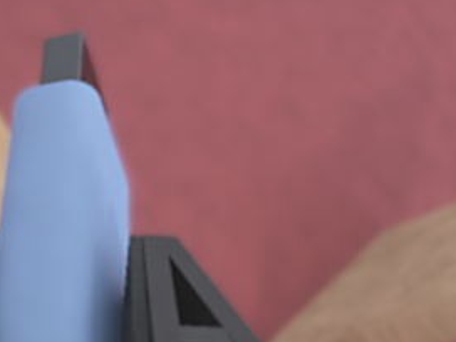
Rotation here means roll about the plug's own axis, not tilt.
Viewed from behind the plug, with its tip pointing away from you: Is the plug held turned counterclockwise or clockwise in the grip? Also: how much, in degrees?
Counterclockwise, 18°
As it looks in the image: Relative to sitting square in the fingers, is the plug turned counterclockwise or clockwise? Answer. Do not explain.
Counterclockwise
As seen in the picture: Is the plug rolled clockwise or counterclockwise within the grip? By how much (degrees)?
Counterclockwise, 18°
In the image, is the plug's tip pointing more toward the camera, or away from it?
Away
